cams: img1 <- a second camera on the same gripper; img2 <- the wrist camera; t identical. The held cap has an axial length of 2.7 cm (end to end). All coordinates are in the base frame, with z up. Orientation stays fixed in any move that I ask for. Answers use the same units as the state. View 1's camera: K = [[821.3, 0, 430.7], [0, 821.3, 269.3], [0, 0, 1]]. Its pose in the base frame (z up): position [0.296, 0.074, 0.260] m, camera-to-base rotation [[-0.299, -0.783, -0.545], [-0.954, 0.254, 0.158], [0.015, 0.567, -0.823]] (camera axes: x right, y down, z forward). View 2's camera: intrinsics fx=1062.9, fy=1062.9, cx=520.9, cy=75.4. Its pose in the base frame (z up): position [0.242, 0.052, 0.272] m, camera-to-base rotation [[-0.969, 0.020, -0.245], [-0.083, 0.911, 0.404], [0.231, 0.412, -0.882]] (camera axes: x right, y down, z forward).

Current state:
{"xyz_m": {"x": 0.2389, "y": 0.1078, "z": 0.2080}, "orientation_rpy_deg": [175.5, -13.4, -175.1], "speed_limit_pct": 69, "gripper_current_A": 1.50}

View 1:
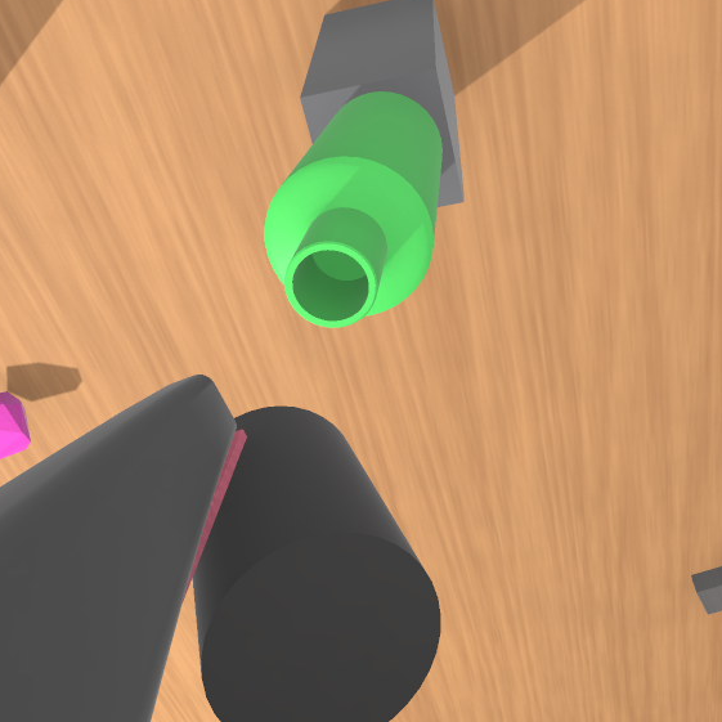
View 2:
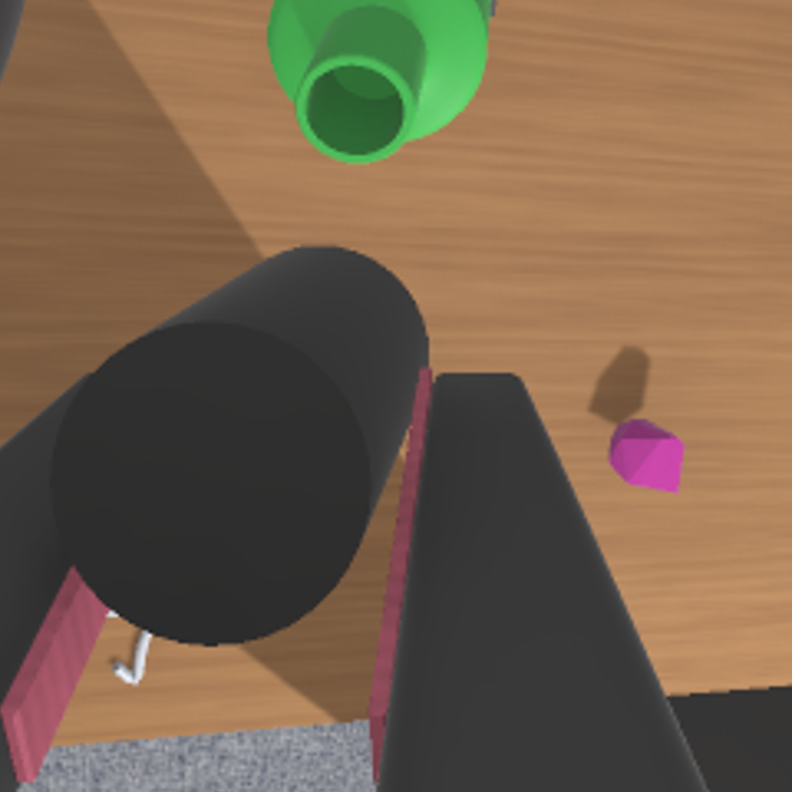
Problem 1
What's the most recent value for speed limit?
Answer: 69%
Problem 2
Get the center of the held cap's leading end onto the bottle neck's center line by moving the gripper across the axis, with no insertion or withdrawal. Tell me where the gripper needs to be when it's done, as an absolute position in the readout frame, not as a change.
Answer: {"x": 0.2426, "y": 0.1073, "z": 0.2071}
